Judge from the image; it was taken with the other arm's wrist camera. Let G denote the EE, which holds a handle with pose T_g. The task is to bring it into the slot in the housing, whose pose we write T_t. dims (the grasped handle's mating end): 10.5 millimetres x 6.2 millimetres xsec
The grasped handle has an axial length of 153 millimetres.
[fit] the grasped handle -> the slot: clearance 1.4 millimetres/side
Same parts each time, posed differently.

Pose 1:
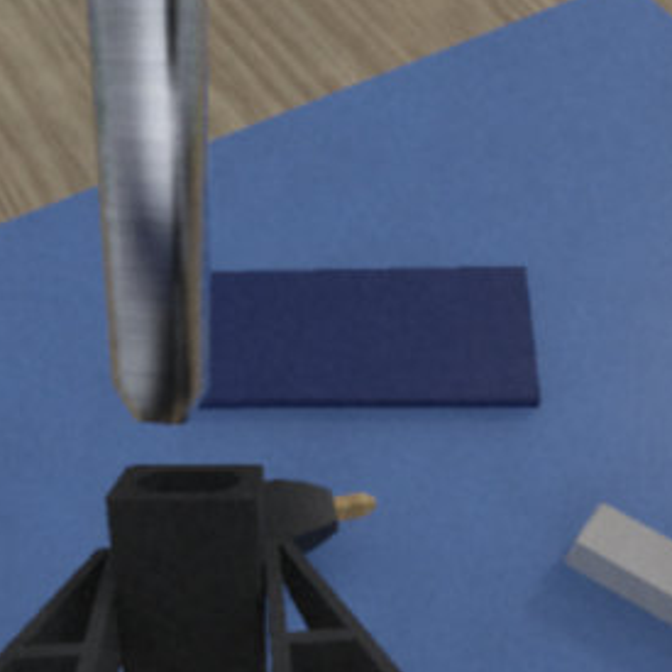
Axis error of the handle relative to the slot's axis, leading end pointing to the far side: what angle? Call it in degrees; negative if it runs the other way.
7
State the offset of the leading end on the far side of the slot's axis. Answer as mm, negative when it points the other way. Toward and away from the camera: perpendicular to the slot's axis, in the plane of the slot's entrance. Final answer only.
-12.9
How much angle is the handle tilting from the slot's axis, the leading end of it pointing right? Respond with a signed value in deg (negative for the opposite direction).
-2

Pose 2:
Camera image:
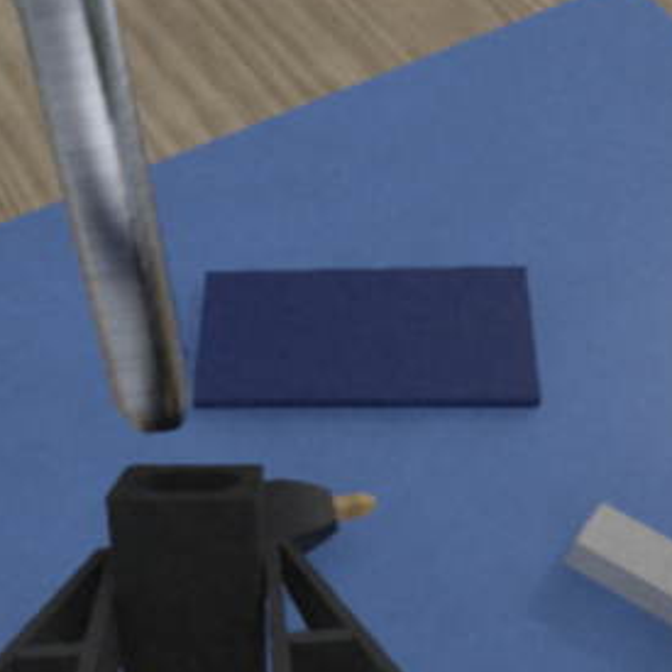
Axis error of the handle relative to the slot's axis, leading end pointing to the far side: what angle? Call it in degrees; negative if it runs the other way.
5
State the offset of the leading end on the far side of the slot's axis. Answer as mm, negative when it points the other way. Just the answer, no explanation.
4.5
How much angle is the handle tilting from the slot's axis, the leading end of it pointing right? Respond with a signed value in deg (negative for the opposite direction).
8
